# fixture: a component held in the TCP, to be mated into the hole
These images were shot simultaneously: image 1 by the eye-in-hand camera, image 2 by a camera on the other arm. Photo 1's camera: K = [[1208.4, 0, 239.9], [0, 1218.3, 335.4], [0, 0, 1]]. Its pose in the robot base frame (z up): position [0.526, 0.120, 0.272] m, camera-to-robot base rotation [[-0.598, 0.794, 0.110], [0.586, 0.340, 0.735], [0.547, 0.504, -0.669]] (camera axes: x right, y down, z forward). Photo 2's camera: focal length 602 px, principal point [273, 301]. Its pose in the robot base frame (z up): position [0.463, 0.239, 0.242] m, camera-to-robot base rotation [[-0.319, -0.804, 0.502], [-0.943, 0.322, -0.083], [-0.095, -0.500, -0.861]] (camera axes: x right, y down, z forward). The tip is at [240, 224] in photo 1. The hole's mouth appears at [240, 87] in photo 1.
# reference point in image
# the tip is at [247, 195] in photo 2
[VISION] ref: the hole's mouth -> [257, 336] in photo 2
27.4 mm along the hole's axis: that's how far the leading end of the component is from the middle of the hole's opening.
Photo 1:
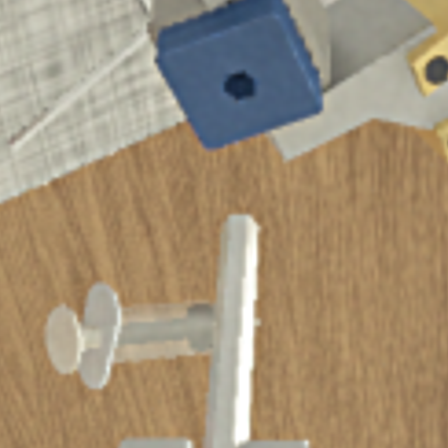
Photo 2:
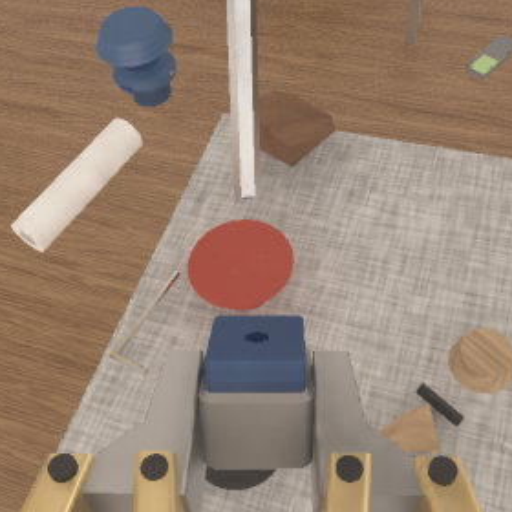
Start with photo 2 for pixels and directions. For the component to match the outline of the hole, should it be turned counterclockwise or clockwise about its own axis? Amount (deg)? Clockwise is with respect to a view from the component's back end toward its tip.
Unclear from this view: probably between 6 deg counterclockwise and 34 deg counterclockwise. I'd look again from closer, or from another side.

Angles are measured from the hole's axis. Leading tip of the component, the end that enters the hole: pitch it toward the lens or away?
Away

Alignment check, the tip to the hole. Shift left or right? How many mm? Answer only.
1 mm right

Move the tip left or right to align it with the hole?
right
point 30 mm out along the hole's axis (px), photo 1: [236, 232]
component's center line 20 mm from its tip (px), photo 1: [232, 344]
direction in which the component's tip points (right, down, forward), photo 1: [0.05, -0.75, 0.66]
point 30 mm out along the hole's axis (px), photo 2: [253, 181]
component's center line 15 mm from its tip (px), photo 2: [244, 105]
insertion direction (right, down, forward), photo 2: [0.01, 0.91, 0.42]
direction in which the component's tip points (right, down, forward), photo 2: [0.01, 0.92, 0.38]
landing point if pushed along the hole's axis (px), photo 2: [250, 335]
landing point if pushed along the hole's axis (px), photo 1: [242, 93]
